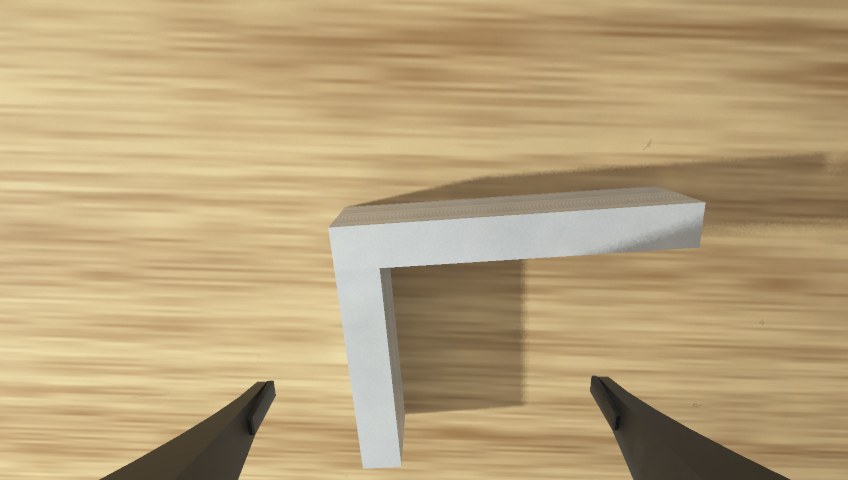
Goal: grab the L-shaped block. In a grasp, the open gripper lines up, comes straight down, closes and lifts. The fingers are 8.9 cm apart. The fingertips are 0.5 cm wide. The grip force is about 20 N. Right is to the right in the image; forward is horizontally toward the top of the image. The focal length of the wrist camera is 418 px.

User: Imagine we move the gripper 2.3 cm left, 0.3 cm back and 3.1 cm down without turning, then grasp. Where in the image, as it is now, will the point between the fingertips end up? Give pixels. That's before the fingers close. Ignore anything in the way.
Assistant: (366, 337)

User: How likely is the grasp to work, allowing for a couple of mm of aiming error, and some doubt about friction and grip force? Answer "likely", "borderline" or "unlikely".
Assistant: unlikely

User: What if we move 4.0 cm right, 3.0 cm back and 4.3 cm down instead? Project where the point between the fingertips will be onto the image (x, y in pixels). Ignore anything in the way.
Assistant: (530, 383)

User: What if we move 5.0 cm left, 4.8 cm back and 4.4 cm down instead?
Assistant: (309, 415)

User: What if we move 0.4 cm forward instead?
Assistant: (432, 374)

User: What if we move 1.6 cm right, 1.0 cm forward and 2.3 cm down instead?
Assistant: (480, 316)

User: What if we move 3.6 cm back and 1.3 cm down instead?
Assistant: (430, 450)
